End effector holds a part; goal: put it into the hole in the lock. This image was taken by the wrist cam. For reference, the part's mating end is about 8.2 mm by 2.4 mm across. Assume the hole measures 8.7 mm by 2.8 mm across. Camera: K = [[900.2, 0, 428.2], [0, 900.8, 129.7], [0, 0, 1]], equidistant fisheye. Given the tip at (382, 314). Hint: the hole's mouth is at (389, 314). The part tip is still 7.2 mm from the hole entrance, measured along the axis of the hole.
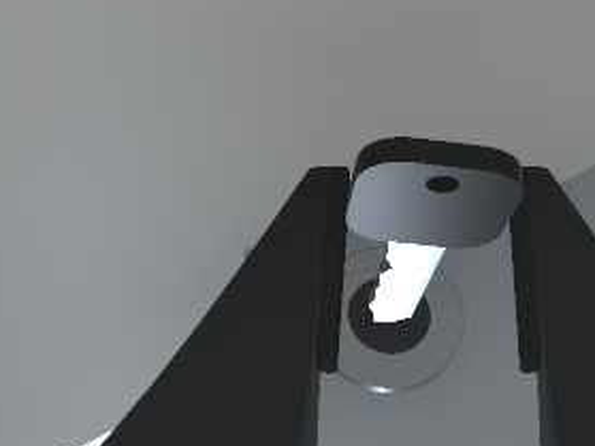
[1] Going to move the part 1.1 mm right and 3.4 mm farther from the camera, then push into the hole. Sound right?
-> No. Tilt the part's rear end 2° left, pivoting on its tip. Twist it 19° counterclockwise, as seen from its rear end. Then make that move, and guide it straight in.
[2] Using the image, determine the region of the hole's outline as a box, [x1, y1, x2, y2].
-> [362, 301, 416, 327]
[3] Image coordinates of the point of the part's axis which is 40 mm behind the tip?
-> (433, 194)
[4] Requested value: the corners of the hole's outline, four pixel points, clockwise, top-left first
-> (362, 312), (411, 301), (416, 316), (367, 327)
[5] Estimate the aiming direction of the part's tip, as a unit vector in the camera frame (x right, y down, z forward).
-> [-0.20, 0.54, 0.81]
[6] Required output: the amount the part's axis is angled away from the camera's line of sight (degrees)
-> 23°
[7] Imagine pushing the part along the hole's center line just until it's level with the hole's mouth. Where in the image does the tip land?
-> (377, 330)
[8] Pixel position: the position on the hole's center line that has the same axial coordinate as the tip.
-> (394, 298)
